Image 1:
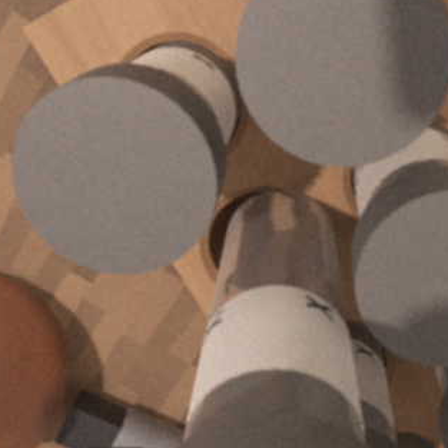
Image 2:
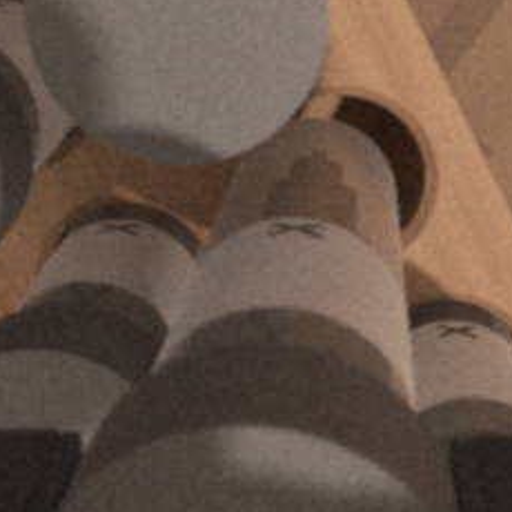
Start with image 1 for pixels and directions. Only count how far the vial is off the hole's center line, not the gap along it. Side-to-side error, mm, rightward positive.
4.0 mm

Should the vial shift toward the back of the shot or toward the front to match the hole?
Toward the back

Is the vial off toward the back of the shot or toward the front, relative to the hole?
Toward the front

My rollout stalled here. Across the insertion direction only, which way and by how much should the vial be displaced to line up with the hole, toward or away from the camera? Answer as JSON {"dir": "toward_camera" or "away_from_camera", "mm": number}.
{"dir": "away_from_camera", "mm": 2.9}

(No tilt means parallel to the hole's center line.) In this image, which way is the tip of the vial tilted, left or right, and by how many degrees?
Left, 2 degrees

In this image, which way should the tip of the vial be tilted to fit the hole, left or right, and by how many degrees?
Right, 2 degrees
